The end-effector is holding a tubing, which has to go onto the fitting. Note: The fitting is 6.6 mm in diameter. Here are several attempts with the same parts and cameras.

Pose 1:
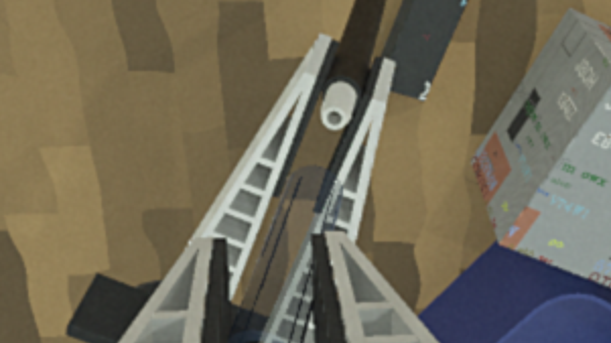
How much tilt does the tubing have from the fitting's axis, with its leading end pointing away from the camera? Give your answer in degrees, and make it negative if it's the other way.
-3
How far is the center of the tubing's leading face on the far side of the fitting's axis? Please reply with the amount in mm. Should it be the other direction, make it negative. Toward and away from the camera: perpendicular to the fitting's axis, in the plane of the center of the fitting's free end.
2.4
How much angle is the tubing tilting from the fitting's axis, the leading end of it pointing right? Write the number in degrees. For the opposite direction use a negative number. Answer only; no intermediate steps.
0
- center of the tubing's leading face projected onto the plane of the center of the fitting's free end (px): (333,128)
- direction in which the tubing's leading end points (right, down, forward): [0.19, -0.52, 0.84]

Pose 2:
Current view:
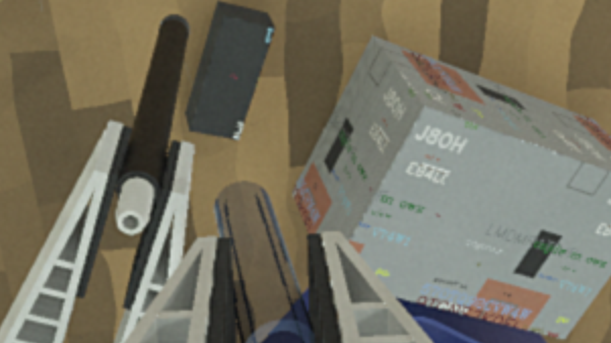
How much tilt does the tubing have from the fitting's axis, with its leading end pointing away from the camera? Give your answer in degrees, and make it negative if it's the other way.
4
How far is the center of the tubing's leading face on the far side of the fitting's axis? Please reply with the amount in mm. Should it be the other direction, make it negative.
-8.9
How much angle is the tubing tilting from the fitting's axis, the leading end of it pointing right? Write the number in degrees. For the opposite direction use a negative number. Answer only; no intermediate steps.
-6
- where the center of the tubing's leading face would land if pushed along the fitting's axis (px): (242,195)
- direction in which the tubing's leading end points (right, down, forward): [-0.16, -0.42, 0.89]

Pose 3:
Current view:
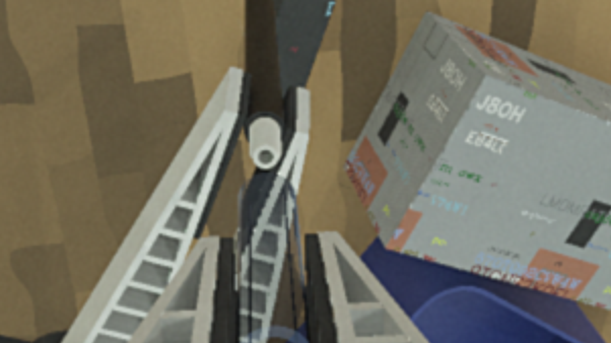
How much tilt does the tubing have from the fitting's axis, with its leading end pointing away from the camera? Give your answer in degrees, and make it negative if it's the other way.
0
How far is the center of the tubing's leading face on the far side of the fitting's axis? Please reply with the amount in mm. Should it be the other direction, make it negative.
0.0
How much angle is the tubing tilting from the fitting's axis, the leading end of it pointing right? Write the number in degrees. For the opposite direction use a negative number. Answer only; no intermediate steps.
0
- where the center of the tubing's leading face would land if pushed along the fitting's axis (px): (265,156)
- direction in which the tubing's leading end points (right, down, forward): [-0.04, -0.47, 0.88]

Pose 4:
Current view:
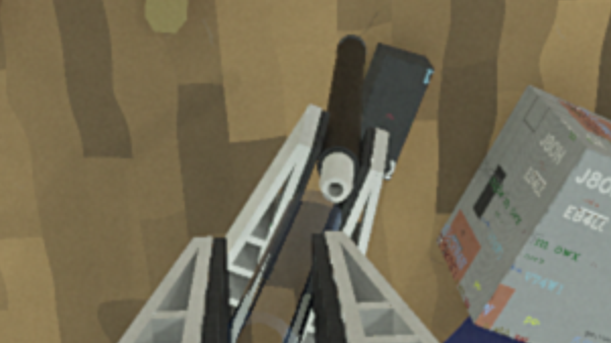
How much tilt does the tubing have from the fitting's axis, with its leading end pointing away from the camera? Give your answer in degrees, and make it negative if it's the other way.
0
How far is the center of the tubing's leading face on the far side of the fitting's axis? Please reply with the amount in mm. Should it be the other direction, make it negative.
1.3
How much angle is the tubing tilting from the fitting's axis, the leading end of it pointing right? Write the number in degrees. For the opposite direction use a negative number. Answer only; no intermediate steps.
5
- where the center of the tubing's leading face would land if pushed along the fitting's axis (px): (316,193)
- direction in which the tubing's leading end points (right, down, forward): [0.18, -0.36, 0.91]

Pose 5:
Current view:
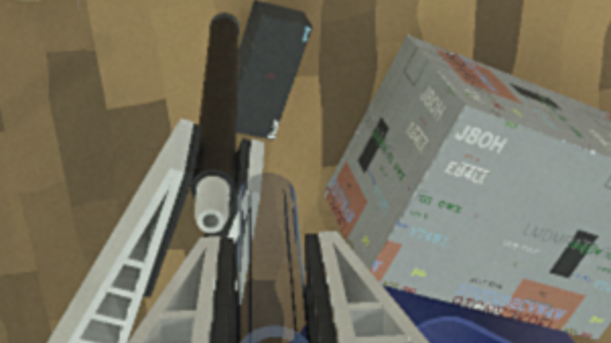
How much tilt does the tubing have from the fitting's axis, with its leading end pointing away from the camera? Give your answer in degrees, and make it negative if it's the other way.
0
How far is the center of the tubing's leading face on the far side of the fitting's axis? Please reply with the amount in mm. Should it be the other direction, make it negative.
-6.7
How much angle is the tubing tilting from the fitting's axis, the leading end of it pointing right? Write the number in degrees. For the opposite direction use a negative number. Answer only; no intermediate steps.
0
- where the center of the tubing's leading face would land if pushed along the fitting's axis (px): (267,191)
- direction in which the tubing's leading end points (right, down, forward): [-0.04, -0.47, 0.88]

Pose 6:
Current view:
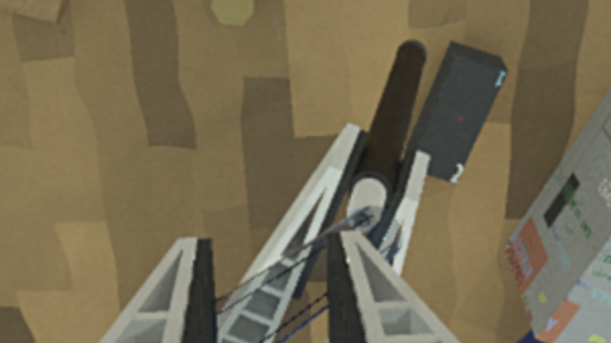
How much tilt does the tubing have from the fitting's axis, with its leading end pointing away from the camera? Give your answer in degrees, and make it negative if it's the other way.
2
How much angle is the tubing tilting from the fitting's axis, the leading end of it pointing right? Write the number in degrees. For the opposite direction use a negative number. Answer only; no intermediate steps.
20
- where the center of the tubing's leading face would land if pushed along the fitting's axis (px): (379,223)
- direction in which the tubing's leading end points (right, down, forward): [0.50, -0.26, 0.82]

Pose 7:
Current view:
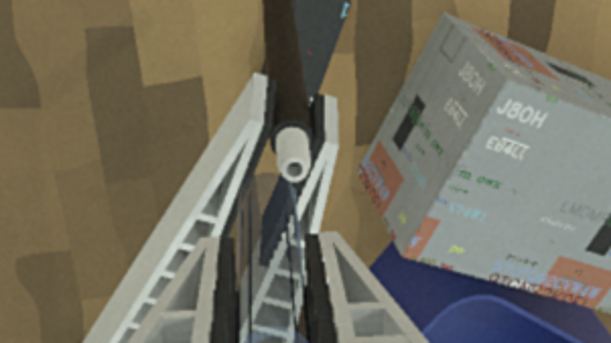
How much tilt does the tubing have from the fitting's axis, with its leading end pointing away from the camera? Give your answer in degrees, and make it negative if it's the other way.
0
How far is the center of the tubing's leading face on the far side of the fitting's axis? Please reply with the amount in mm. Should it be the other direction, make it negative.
2.2
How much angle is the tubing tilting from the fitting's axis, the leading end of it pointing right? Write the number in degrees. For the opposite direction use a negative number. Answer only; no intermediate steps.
0
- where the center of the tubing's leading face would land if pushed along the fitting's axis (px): (266,181)
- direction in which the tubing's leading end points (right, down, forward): [-0.04, -0.47, 0.88]

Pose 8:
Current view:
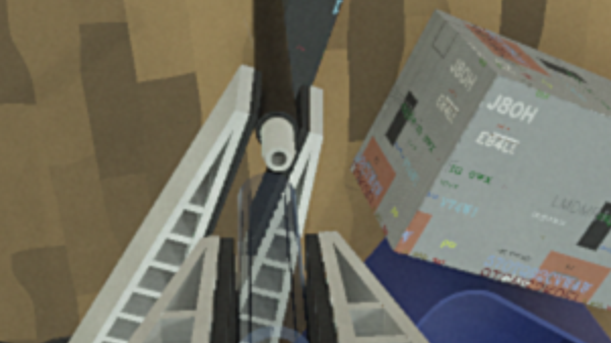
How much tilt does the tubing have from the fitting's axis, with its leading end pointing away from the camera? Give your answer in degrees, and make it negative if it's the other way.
0
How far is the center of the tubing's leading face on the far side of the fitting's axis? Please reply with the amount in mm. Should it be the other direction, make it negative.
3.0
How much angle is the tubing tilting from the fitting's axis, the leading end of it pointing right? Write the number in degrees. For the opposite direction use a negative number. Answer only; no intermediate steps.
0
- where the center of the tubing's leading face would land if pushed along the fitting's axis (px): (266,173)
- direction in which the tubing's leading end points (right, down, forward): [-0.04, -0.47, 0.88]
